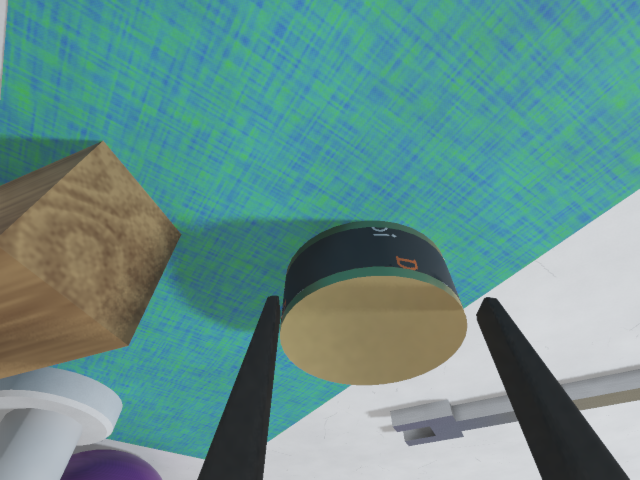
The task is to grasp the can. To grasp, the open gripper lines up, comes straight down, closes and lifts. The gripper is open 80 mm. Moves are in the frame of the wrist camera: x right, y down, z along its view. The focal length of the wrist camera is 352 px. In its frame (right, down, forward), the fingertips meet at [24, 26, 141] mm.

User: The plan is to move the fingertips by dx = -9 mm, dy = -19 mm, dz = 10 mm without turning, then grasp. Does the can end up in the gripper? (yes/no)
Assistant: no

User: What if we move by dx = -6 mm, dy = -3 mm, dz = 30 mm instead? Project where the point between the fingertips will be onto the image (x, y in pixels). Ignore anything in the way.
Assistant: [357, 288]
